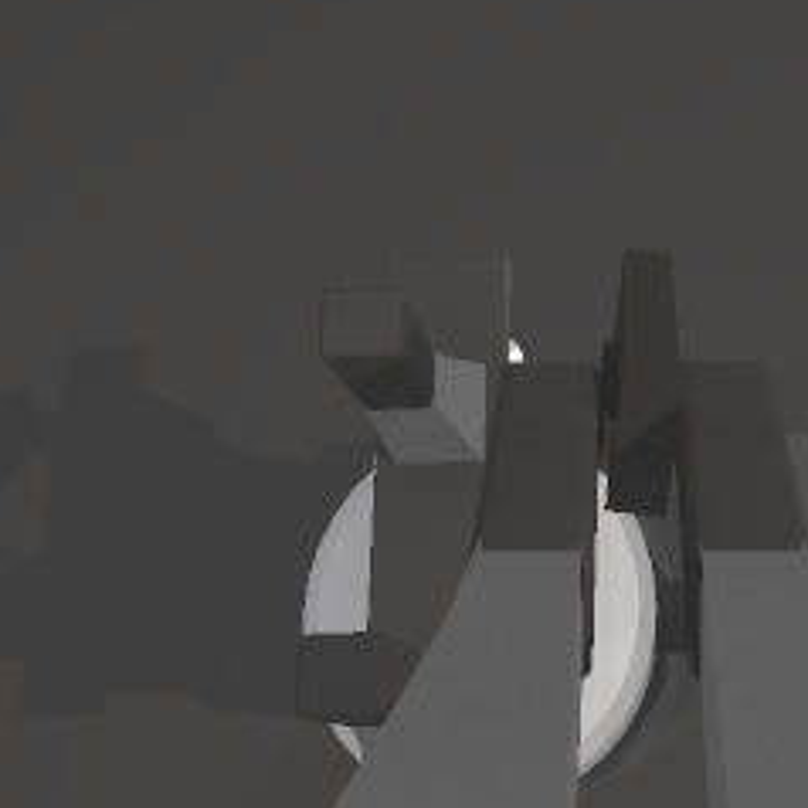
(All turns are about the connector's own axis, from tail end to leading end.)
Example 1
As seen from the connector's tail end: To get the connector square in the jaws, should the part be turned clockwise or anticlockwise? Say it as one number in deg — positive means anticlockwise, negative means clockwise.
7
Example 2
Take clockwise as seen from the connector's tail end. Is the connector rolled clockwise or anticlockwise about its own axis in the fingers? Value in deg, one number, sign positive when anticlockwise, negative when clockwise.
-7
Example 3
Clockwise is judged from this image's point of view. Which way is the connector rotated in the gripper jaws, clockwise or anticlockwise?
Clockwise
